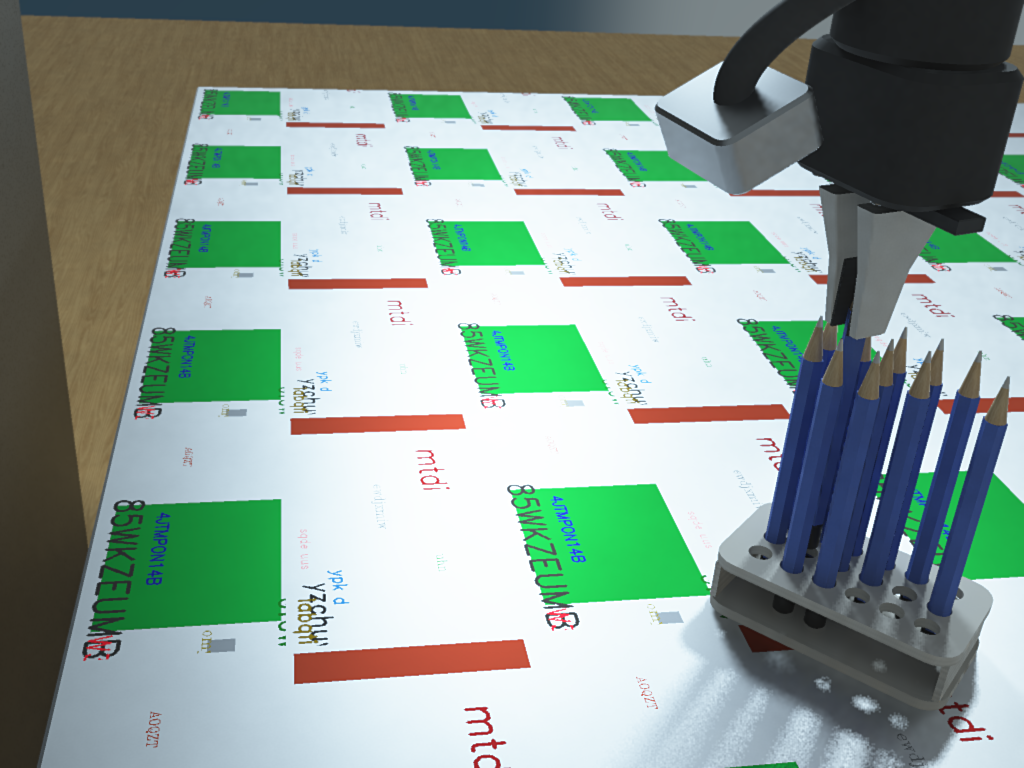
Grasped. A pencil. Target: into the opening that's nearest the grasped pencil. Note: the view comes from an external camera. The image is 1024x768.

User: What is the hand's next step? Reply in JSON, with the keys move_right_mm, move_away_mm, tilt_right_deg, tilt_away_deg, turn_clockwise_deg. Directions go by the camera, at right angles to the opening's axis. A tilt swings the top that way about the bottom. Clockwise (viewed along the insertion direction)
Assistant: {"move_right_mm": 0.2, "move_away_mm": 0.0, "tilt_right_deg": 0, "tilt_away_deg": 0, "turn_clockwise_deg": 0}
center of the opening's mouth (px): [806, 550]
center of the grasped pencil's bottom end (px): [807, 544]
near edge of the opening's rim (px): [804, 557]
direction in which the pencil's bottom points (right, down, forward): [-0.06, 0.88, 0.47]
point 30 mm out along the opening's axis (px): [818, 497]
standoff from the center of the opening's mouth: 3.5 mm
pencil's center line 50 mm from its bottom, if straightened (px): [827, 452]
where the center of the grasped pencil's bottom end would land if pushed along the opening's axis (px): [805, 550]
